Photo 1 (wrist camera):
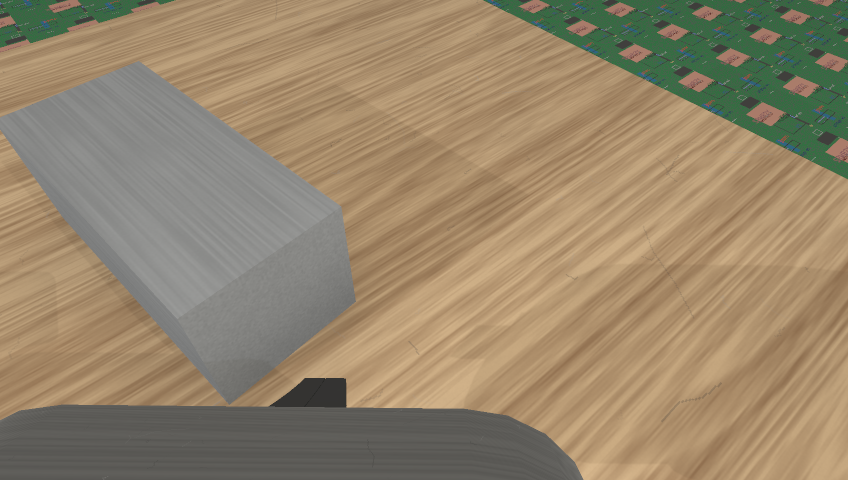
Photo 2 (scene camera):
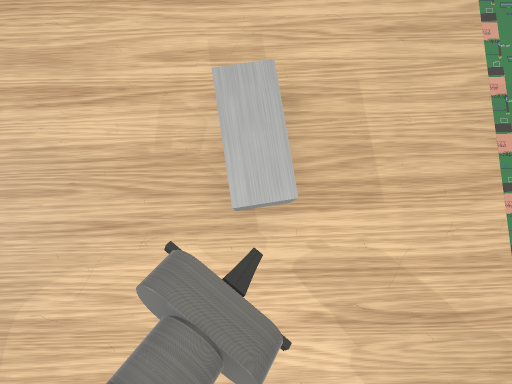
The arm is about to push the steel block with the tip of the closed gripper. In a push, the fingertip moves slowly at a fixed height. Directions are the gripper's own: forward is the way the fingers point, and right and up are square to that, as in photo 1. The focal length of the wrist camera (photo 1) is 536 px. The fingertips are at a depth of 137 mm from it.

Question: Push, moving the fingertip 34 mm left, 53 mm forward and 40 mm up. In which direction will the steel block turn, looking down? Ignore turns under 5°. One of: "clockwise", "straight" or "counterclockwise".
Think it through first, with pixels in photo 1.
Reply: The push goes from (326, 390) to (252, 206).
In photo 1, it goes mostly up.
The center of mass is at (178, 212). Projected to the push's height, it's at (162, 178).
The push's line passes right of the center of mass.
Pushing up, right of the center of mass, turns it counterclockwise.
Answer: counterclockwise

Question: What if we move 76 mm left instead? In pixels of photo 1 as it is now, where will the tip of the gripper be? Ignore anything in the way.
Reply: (29, 387)

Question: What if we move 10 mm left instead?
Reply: (288, 390)

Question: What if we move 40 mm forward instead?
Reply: (348, 333)

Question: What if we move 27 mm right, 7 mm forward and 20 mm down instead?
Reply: (431, 445)

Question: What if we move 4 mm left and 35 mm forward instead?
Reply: (334, 338)

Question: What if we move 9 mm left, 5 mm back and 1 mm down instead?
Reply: (287, 402)
